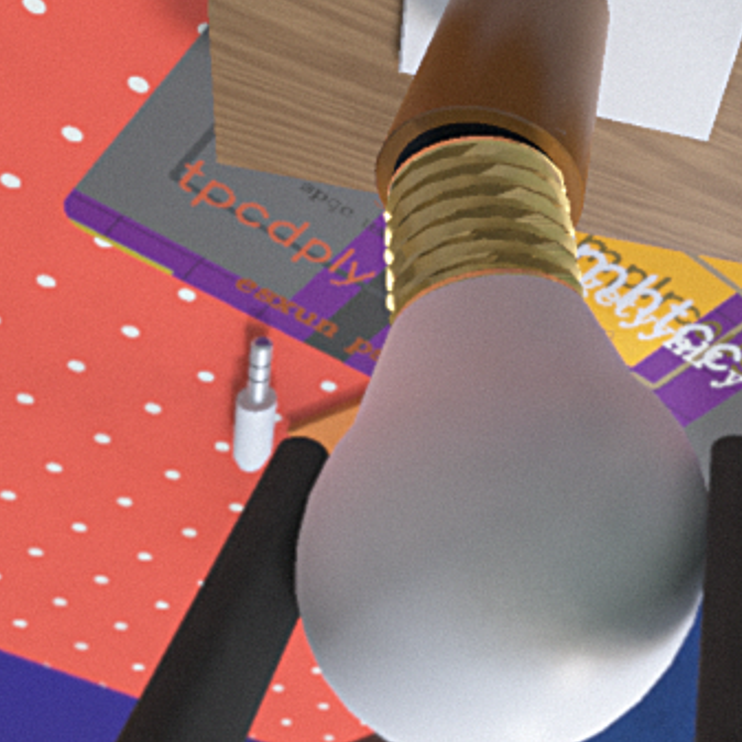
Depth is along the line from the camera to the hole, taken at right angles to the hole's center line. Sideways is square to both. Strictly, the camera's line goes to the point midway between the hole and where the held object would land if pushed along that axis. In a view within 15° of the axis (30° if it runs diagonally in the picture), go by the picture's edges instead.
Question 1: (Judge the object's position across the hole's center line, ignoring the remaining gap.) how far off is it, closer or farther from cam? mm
closer, 6.8 mm
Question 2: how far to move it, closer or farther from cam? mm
farther, 6.8 mm
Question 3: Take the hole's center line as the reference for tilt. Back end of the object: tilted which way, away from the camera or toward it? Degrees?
Away from the camera, 6.0°
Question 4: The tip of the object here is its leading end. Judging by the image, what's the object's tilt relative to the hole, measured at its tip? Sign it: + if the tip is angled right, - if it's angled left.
-15.8°
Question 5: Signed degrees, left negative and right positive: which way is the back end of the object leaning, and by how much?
+15.8°
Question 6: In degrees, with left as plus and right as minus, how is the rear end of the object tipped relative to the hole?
-15.8°
